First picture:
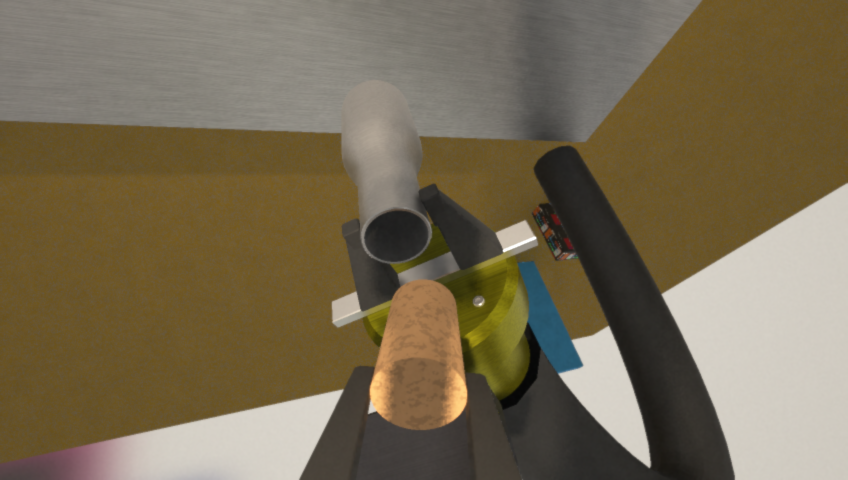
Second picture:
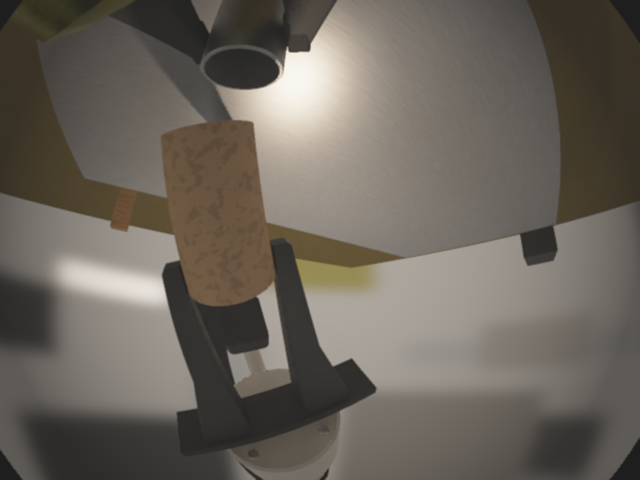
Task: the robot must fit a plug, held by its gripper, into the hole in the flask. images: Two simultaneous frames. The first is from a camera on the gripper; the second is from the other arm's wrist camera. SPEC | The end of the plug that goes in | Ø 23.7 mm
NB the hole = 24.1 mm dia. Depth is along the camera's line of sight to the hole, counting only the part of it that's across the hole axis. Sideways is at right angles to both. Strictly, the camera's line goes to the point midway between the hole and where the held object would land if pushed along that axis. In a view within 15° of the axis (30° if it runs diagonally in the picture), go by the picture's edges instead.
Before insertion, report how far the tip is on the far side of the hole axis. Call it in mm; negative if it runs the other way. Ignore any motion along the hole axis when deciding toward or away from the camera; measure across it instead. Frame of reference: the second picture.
-11.6
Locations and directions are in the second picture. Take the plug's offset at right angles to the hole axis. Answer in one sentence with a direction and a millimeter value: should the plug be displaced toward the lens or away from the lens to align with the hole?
It should be displaced 11.6 mm away from the lens.
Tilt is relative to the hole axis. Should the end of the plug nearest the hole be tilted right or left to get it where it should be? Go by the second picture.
right
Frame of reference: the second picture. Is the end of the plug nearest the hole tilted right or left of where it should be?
left
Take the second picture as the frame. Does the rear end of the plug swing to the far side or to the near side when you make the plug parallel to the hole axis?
near side
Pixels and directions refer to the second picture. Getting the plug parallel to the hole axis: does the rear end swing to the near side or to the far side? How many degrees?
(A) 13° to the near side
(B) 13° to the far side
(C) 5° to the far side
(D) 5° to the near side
A
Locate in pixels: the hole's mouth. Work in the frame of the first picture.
(396,237)
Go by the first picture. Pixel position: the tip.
(423,307)
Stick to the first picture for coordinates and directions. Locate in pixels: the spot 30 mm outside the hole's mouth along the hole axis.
(406,295)
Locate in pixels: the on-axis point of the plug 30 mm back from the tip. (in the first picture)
(419,369)
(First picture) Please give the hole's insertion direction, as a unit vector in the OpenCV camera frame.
[-0.15, -0.61, 0.78]
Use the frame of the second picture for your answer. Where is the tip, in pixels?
(207,129)
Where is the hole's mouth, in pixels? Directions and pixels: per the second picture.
(241,71)
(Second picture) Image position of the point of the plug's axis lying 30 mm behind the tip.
(223,247)
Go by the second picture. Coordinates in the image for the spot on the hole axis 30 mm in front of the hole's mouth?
(229,160)
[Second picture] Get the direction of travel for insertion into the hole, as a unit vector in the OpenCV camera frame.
[0.04, -0.99, -0.11]
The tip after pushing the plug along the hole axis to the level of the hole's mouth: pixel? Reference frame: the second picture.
(223,47)
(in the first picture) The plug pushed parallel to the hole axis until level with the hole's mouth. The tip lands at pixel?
(413,259)
